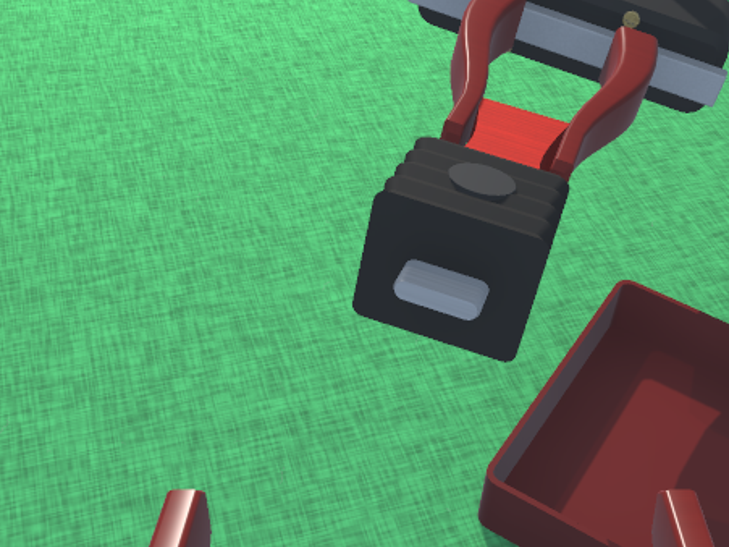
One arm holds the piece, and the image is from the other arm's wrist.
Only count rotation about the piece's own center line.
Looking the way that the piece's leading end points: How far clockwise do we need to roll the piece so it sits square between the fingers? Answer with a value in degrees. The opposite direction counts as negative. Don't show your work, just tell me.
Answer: -2.7

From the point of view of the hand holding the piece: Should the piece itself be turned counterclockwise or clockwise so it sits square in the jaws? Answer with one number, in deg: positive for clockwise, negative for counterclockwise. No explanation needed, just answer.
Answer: -2.7

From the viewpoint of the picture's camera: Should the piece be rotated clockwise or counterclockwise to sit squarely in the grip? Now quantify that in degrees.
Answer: Clockwise, 2.7 degrees
